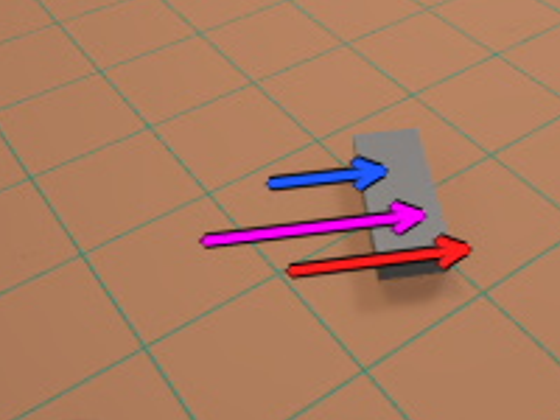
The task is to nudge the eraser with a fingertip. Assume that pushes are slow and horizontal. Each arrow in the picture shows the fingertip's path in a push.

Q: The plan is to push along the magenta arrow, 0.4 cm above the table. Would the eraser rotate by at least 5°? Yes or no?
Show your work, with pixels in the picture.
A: The push goes from (206, 240) to (418, 215).
In the picture, it goes mostly right.
The center of mass is at (398, 199).
The push's line passes below the center of mass.
Pushing right, below the center of mass, turns it counterclockwise.
Answer: Yes
